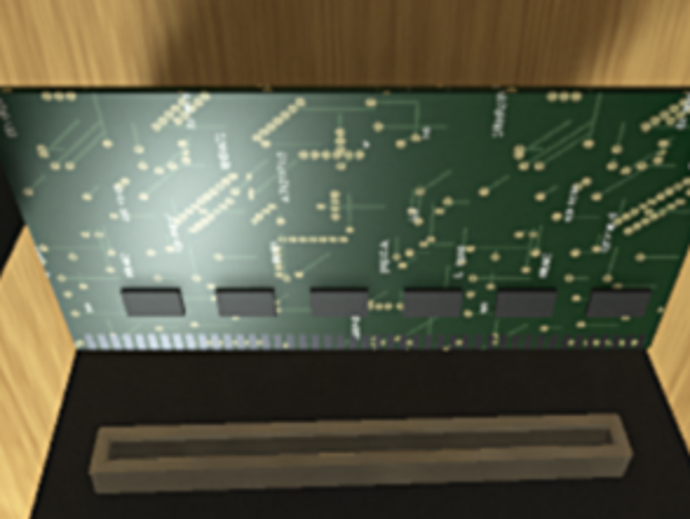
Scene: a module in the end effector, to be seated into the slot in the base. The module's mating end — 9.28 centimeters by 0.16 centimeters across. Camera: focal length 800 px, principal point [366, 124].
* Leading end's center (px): [363, 345]
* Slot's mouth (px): [367, 441]
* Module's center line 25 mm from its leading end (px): [362, 242]
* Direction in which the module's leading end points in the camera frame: [0.00, 0.76, 0.65]
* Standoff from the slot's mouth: 31 mm
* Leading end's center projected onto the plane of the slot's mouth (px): [355, 452]
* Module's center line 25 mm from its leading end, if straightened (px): [371, 234]
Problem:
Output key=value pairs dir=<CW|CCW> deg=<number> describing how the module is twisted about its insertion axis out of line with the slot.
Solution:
dir=CW deg=3
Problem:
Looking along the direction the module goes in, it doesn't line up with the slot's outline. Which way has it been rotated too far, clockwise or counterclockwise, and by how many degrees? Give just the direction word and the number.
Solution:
clockwise 3
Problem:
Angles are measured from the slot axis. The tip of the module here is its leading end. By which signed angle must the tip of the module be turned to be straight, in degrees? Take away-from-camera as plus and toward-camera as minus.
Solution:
-4°
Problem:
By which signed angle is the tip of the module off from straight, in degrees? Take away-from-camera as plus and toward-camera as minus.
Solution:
+4°
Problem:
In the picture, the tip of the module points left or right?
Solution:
right
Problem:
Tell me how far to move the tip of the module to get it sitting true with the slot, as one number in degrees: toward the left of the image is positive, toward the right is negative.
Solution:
3°
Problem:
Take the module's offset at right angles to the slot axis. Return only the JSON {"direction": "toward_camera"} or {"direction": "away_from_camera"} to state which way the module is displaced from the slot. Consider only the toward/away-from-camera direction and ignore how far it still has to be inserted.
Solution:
{"direction": "toward_camera"}
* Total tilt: 5 degrees
